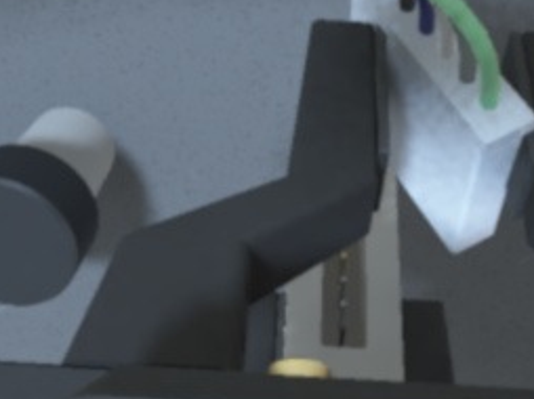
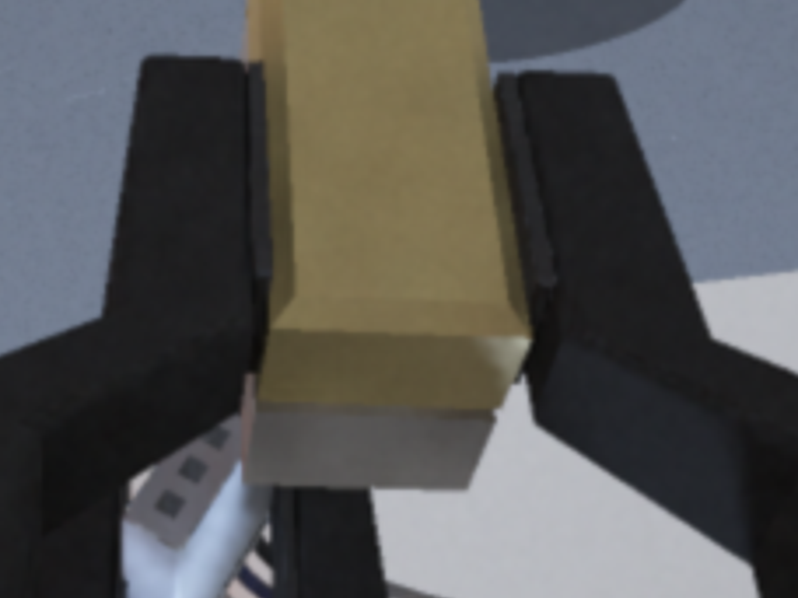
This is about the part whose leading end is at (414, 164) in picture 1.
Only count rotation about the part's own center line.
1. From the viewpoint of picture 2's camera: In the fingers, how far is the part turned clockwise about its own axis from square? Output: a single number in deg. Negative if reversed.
+31
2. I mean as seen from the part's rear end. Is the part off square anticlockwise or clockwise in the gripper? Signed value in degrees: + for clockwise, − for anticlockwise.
-31
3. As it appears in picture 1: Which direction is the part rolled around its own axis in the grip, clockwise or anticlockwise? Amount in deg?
31 degrees anticlockwise
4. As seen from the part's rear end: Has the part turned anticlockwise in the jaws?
Yes
